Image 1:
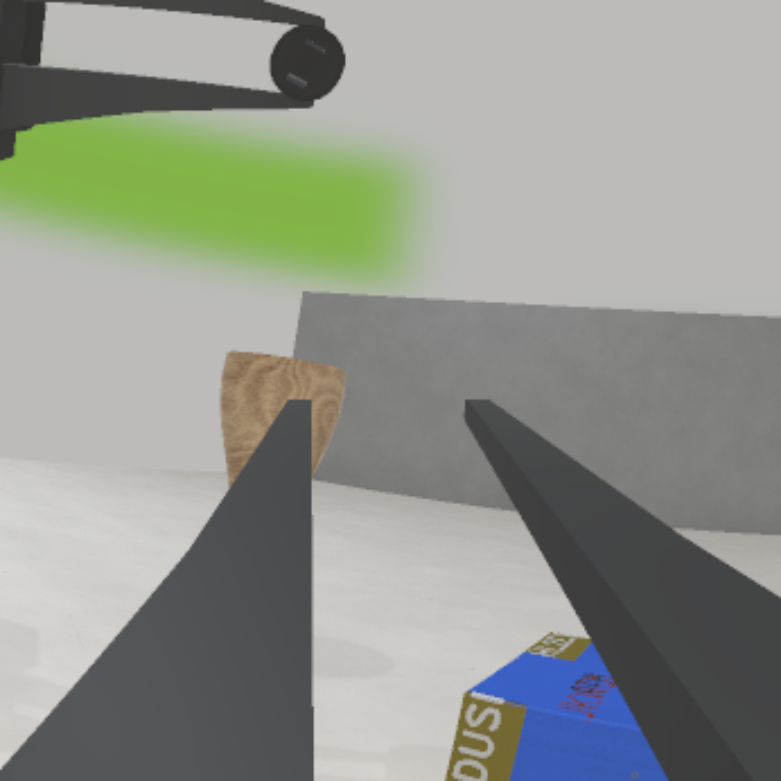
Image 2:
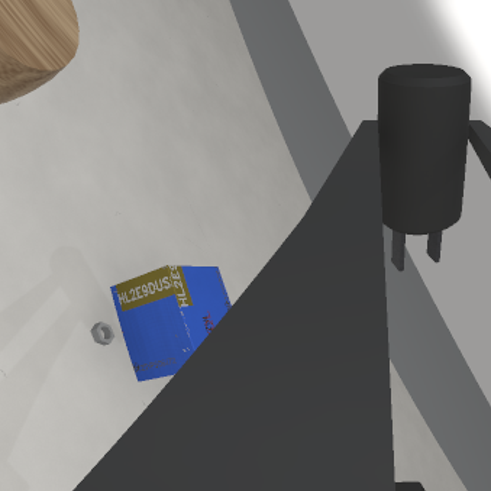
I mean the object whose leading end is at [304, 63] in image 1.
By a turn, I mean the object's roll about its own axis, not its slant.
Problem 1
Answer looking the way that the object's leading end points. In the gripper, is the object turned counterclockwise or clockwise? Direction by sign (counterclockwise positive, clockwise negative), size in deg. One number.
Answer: +21.0
